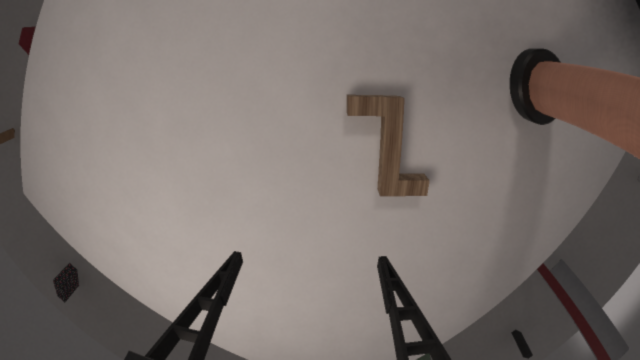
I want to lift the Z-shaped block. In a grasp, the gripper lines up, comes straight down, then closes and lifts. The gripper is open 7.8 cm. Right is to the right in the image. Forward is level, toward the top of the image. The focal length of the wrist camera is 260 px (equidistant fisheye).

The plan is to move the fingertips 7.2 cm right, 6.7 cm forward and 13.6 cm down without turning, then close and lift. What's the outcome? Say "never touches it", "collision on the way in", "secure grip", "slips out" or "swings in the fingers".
collision on the way in
